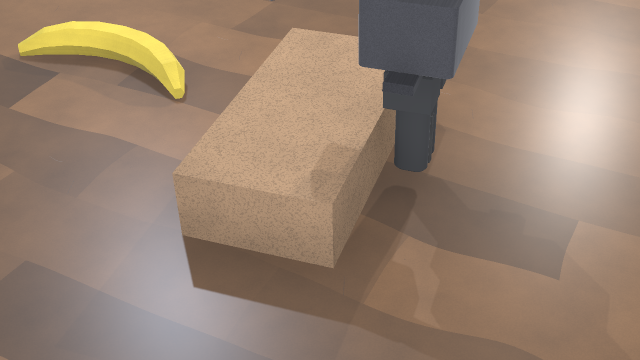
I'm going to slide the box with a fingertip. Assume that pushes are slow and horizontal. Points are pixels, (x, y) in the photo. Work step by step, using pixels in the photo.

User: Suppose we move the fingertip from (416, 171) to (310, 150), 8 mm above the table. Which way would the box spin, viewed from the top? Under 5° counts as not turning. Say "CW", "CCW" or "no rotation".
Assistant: Center of mass: (310, 132)
The line of the push goes through the center of mass.
That leaves almost no lever to turn it.
Answer: no rotation
